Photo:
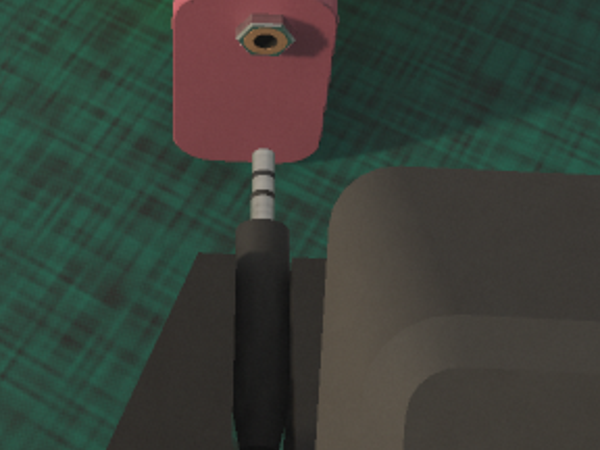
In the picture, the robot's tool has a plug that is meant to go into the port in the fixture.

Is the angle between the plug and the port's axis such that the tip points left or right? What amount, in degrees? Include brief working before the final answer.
Tip at (264, 152)
30 mm back along its center line: (261, 331)
If it were straight, that would be at (261, 331)
The difference has a component of 0.0 px right
At about 7.1 px/mm, that's 0.0 / 7.1 = 0.0 mm
Its rear end leans asin(0.0 / 30) = 0° that way
So: 0°
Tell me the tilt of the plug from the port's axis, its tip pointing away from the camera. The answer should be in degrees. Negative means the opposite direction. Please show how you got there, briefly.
If it were straight, the plug would be seen about 57° from end-on
It's seen about 57° from end-on
Its rear end leans 57 - 57 = 0°
So: 0
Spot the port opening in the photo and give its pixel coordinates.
(265, 41)
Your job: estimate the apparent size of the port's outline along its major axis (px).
24
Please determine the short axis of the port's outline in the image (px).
15
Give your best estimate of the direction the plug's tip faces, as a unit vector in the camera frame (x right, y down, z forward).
[0.06, -0.79, 0.60]
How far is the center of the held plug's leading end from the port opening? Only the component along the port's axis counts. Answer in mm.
21.9 mm
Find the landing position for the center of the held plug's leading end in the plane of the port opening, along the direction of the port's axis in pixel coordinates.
(265, 39)
